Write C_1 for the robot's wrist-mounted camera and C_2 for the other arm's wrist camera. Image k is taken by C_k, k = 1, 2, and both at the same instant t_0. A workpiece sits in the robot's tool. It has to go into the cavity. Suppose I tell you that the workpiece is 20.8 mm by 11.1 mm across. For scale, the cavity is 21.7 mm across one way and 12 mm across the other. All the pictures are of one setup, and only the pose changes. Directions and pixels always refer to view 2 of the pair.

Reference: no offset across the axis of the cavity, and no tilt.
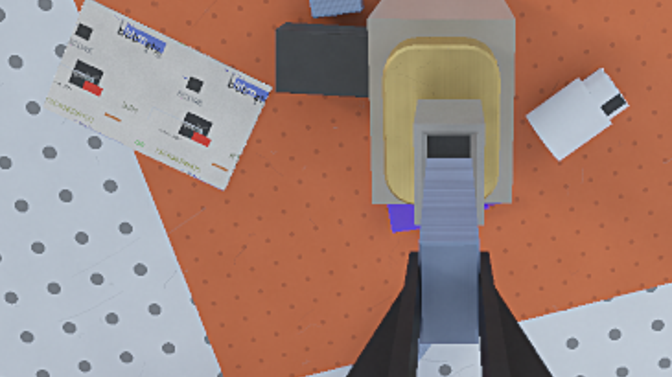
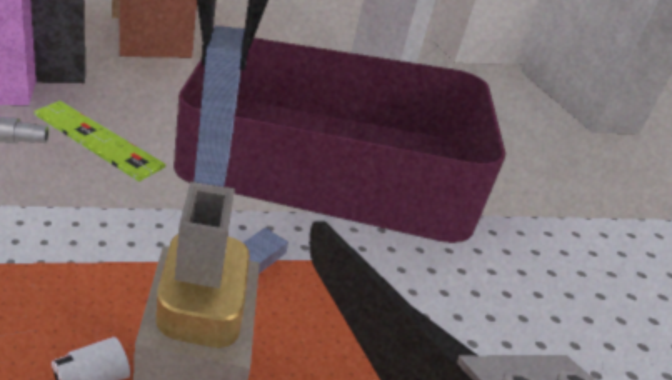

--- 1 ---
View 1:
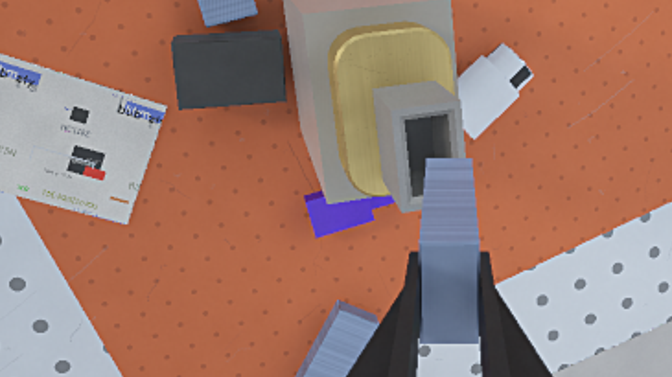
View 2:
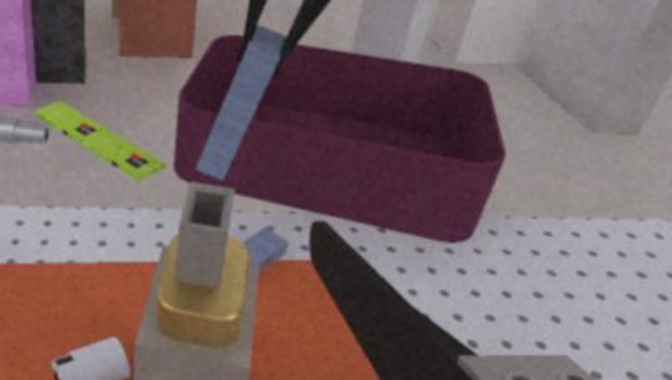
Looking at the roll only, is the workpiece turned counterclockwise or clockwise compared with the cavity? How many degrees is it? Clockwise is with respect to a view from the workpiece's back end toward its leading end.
5° clockwise
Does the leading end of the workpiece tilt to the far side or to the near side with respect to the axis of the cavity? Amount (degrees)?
1° to the far side
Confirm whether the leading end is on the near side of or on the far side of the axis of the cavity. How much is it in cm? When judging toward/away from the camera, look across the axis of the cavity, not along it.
0.54 cm to the far side
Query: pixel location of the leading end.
(214, 161)

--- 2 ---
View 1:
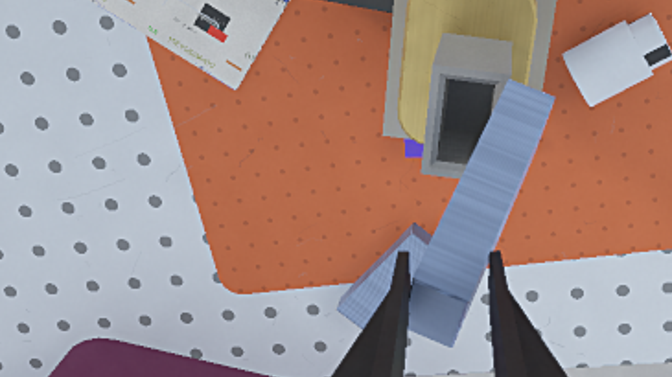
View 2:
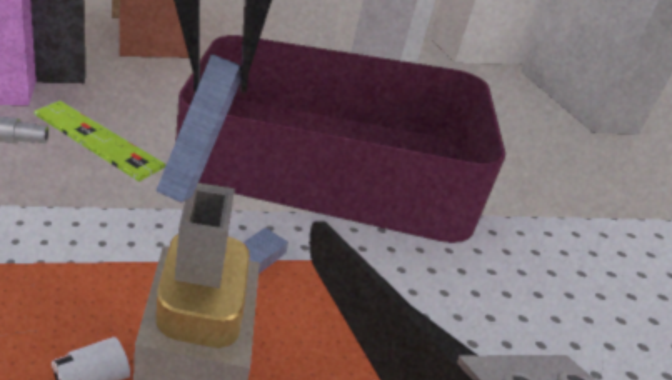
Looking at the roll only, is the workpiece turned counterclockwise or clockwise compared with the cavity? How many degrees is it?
9° clockwise
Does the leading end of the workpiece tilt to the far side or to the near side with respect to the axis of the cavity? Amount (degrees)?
28° to the near side
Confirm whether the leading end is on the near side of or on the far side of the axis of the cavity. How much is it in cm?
0.63 cm to the near side
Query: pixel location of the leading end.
(174, 194)

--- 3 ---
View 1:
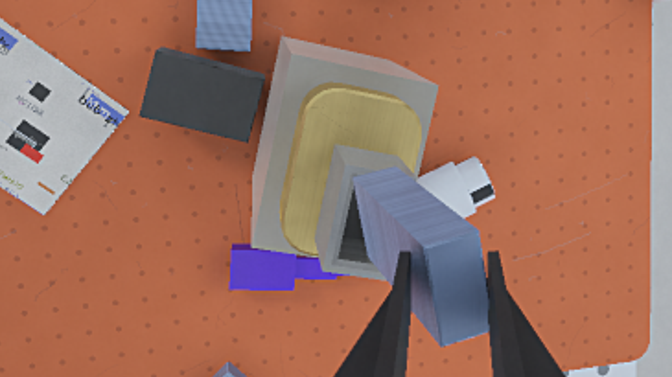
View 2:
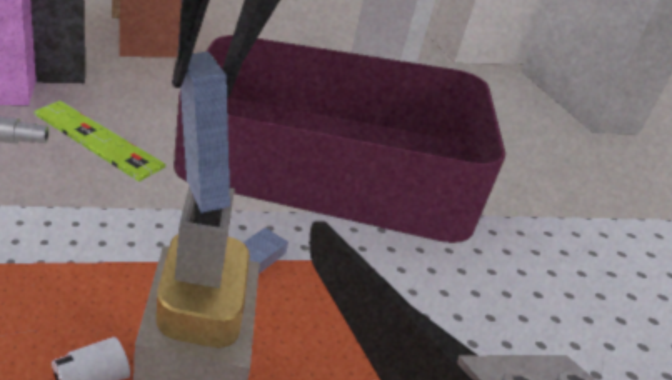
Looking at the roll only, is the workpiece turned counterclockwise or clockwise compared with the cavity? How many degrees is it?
23° counterclockwise
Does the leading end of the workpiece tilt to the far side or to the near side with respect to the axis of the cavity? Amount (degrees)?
0°
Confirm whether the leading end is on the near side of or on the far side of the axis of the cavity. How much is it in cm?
0.62 cm to the near side
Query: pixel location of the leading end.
(207, 194)

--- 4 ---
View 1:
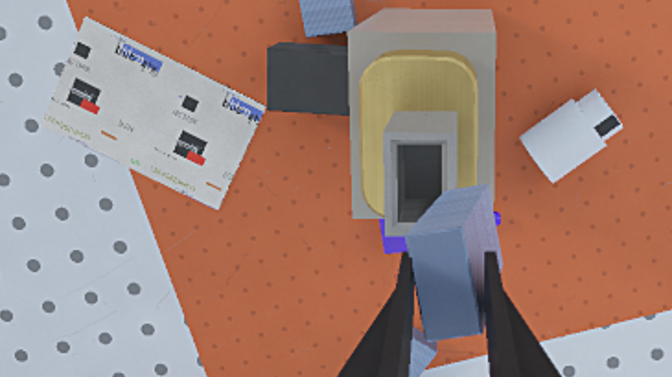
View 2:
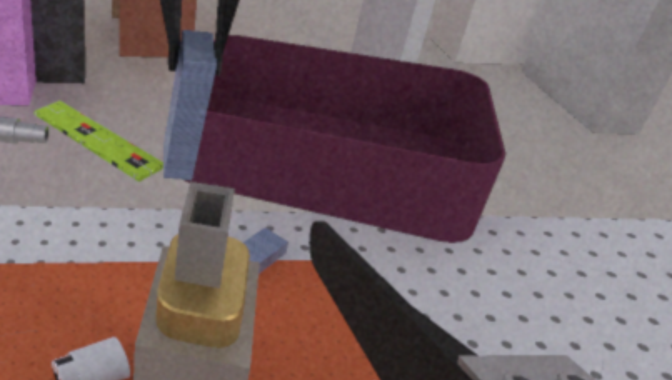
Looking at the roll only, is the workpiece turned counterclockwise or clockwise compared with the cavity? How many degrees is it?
11° counterclockwise
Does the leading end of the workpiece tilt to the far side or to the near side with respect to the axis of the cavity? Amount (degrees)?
8° to the far side
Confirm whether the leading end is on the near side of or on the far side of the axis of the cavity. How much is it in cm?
0.80 cm to the far side
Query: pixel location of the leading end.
(177, 162)
